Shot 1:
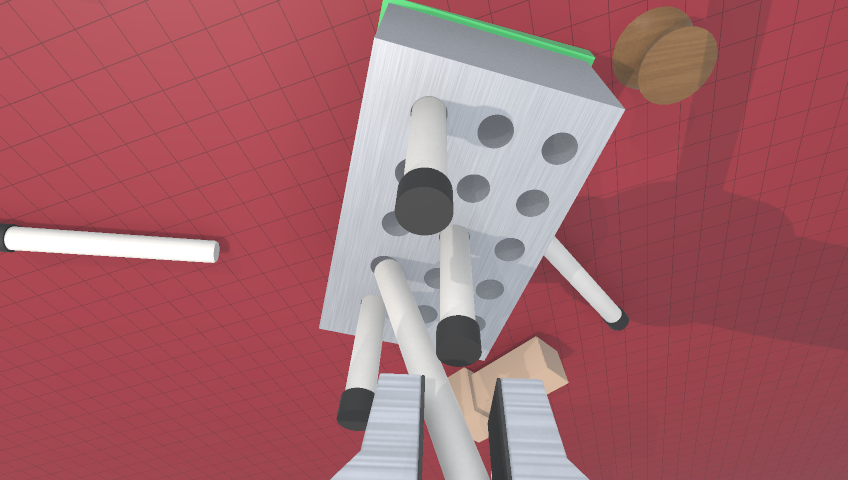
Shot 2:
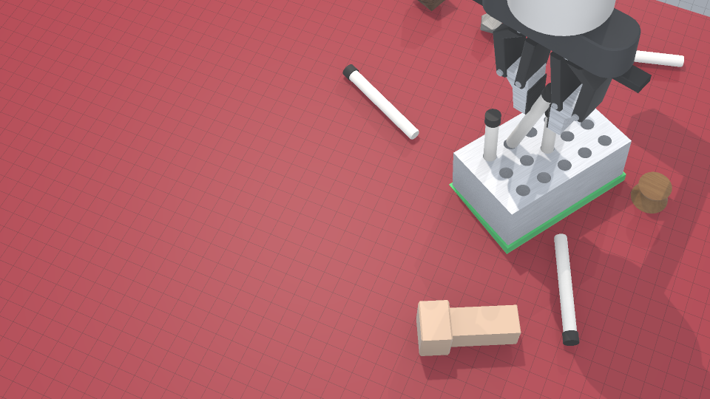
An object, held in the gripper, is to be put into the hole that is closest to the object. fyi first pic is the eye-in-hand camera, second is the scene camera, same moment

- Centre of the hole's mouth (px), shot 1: (384, 266)
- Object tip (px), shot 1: (386, 268)
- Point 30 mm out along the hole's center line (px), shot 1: (374, 338)
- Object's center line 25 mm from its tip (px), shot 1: (408, 325)
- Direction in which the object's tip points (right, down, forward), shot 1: [-0.31, -0.60, 0.74]
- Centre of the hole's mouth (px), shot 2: (510, 143)
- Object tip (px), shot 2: (511, 142)
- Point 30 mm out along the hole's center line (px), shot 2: (513, 116)
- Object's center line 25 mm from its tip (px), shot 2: (523, 127)
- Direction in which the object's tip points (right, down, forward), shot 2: [-0.18, 0.36, 0.92]
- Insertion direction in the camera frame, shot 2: [0.06, 0.57, 0.82]
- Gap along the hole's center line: 1.5 mm
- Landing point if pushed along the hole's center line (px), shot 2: (511, 144)
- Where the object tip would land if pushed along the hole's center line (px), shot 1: (387, 265)
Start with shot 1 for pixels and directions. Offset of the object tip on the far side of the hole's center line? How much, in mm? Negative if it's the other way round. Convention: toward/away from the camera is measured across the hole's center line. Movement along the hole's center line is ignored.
-0.6
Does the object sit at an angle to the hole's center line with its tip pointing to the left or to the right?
Left
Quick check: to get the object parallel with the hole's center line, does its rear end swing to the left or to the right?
Left
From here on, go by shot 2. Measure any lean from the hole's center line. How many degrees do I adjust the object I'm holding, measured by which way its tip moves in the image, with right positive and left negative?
16°
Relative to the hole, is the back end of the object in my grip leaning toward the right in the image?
Yes
